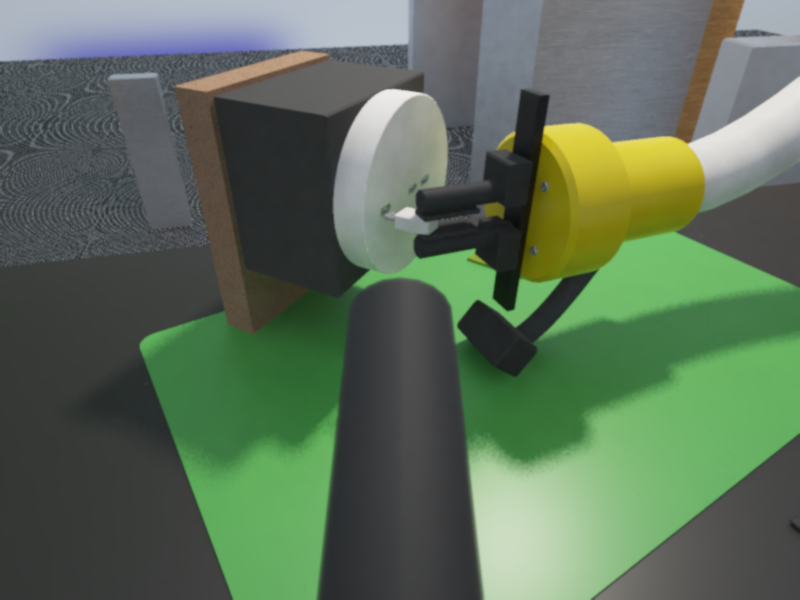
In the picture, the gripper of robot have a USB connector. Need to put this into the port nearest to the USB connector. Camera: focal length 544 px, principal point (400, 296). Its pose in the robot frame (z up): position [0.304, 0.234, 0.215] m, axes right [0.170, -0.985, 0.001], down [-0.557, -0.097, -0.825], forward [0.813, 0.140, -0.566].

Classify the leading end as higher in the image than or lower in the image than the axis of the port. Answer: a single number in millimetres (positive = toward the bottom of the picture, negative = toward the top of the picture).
2.3
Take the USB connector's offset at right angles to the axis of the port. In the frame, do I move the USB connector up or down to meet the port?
up
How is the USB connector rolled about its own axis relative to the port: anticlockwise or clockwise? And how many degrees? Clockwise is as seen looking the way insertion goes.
Unclear from this view: somewhere between 26° clockwise and 2° anticlockwise. A closer look or another angle would help.
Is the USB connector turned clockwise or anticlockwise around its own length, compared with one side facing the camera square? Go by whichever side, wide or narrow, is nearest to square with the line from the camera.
anticlockwise
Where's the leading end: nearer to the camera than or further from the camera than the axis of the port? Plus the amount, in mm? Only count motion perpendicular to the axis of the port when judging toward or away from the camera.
nearer, 4.5 mm
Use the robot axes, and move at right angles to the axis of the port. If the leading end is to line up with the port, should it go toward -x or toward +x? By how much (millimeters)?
+x, 4.8 mm
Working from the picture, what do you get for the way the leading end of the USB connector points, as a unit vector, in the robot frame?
[0.34, 0.94, -0.03]
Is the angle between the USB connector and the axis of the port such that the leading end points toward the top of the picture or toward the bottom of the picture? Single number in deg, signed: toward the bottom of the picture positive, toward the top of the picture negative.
1
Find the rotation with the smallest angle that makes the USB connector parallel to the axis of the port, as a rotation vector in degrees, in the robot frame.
[2, -1, 1]
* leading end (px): (388, 215)
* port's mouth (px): (385, 209)
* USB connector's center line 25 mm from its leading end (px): (433, 225)
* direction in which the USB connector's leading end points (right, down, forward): [-0.87, -0.26, 0.43]
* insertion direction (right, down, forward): [-0.88, -0.27, 0.39]
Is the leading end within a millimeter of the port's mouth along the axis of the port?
no
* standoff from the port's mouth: 4.4 mm
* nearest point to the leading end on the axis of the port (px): (393, 211)
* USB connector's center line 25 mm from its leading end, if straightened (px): (433, 226)
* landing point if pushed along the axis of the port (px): (380, 213)
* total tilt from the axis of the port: 2°
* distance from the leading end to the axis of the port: 5.1 mm
